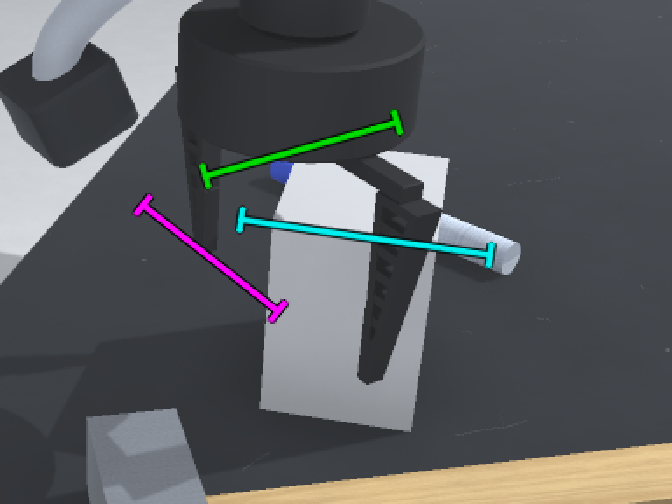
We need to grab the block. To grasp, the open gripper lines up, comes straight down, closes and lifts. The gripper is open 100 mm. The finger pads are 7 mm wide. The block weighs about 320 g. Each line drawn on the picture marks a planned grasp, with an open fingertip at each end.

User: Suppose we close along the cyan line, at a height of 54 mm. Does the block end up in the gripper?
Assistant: Yes.
